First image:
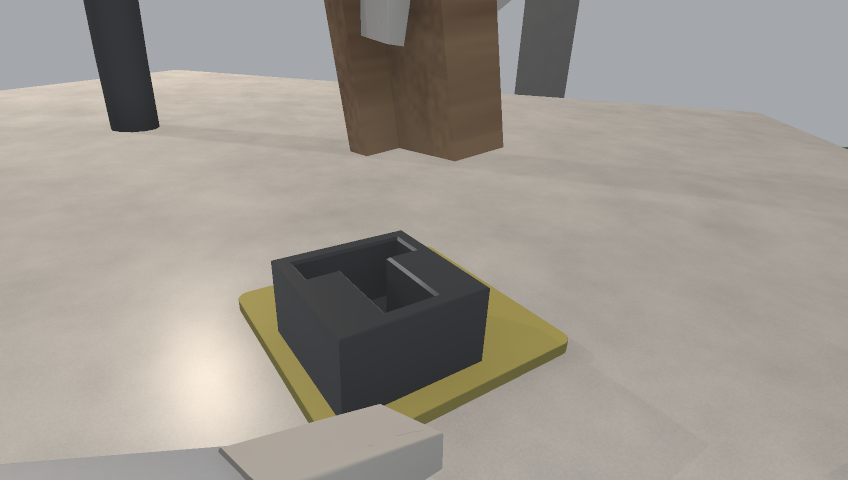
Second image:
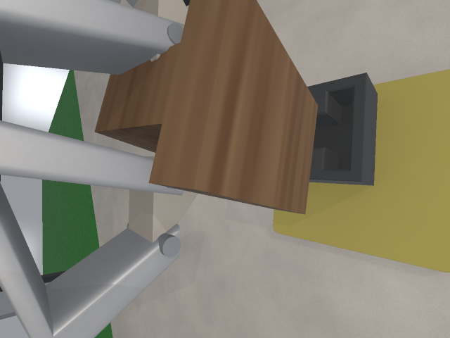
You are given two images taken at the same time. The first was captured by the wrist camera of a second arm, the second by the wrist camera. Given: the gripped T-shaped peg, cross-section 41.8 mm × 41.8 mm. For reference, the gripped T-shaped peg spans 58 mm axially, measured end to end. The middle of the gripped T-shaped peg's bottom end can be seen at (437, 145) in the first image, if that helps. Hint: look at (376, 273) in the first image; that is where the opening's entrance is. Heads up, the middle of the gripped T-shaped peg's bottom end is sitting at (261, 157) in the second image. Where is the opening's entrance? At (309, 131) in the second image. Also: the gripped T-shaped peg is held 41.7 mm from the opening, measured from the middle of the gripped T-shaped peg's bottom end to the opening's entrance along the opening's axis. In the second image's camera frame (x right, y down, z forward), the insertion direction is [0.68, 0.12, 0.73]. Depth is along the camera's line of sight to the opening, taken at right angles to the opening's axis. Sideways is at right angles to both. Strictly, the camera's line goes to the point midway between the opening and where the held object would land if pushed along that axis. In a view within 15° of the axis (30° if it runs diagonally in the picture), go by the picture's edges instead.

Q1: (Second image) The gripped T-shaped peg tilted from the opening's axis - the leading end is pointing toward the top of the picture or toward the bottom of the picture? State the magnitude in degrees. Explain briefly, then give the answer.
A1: Leading end at (261, 157)
50 mm back along its center line: (172, 104)
If it were straight, that would be at (156, 128)
The difference has a component of 28.1 px toward the top of the picture
At about 3.86 px/mm, that's 28.1 / 3.86 = 7.3 mm
Its rear end leans asin(7.3 / 50) = 8° that way, so its leading end points toward the bottom of the picture
Answer: 8 degrees down

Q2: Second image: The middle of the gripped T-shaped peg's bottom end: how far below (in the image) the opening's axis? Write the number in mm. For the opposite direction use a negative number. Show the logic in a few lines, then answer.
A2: Leading end at (261, 157), opening at (309, 131)
Gap along the axis ≈ 41.7 mm
Pushed straight in, it lands at (302, 168)
Its miss has a component of 36.7 px toward the bottom of the picture
Scale that way ≈ 1.83 px/mm
Offset = 36.7 / 1.83 = 20.1 mm
Answer: 20.1

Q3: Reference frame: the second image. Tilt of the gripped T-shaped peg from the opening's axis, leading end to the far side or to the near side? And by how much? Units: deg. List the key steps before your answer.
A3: If it were straight, the gripped T-shaped peg would be seen about 35° from end-on
It's seen about 32° from end-on
Its rear end leans 35 - 32 = 3° to the near side, so its leading end points to the far side
Answer: 3 degrees to the far side

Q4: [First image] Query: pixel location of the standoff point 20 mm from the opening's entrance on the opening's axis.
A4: (376, 218)

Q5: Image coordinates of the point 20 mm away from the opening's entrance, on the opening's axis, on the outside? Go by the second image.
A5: (292, 121)

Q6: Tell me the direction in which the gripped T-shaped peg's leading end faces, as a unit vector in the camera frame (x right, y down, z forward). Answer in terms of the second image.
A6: [0.58, 0.23, 0.78]

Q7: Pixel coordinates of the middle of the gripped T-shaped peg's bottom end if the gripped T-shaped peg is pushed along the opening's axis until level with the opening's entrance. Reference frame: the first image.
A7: (431, 261)

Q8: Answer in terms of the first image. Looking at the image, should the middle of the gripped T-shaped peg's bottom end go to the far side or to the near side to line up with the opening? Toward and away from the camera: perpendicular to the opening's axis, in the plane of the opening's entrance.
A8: Near side
